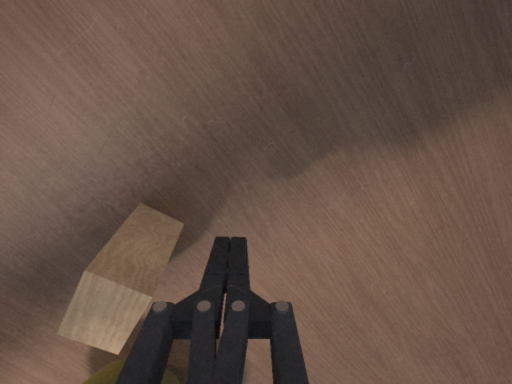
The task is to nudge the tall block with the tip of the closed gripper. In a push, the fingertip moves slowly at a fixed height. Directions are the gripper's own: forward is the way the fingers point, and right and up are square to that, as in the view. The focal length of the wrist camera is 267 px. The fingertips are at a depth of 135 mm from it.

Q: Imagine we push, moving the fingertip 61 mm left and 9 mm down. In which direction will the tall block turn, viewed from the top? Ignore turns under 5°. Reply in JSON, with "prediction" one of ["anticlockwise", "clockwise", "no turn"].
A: {"prediction": "anticlockwise"}
